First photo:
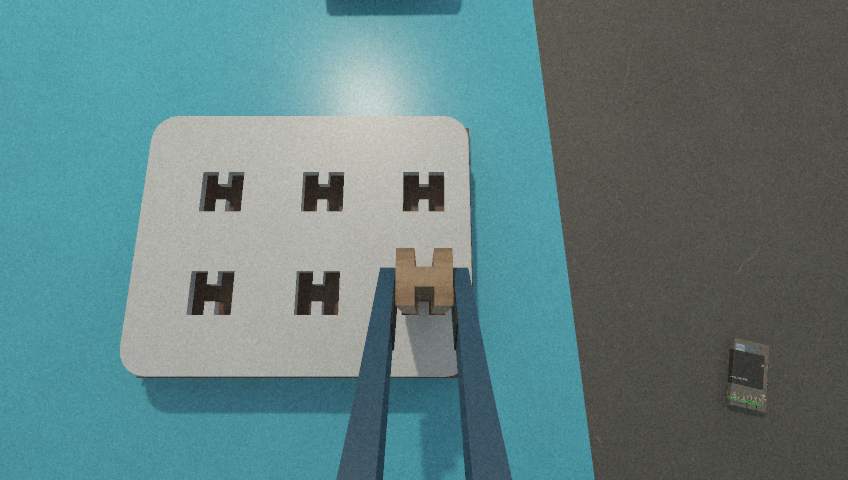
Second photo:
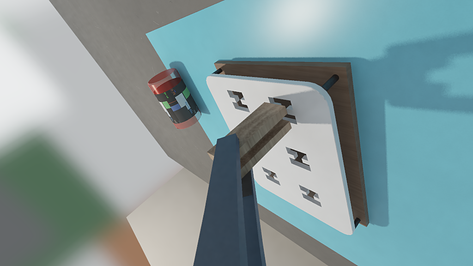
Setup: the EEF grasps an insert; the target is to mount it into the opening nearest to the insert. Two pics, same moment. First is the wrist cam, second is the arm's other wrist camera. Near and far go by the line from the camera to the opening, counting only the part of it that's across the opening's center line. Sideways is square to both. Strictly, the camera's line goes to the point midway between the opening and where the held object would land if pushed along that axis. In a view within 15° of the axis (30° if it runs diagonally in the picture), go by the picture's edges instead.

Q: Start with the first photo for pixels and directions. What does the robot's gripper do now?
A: It's lined up and straight, so guide it straight in.
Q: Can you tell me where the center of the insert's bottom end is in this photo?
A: [423, 292]
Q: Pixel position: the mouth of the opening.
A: [423, 292]
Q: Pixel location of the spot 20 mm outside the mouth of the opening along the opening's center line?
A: [423, 289]
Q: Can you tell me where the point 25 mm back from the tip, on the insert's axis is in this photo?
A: [424, 287]
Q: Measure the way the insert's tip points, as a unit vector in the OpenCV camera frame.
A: [0.00, 0.22, 0.98]
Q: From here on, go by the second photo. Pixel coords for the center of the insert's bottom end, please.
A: [278, 114]
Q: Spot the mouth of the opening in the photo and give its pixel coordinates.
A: [282, 110]
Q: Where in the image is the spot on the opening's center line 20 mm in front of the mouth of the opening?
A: [267, 124]
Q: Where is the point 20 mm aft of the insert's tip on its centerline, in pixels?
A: [262, 129]
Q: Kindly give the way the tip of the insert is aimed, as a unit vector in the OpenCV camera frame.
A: [0.69, -0.61, 0.39]
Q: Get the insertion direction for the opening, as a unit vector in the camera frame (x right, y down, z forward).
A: [0.69, -0.61, 0.39]
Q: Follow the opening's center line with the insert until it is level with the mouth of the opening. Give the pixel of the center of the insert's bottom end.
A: [282, 110]
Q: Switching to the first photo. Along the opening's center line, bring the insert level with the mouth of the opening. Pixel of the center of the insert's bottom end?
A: [423, 293]
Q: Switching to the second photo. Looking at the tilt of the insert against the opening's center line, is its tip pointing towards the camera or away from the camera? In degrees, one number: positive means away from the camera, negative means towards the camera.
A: 0.0
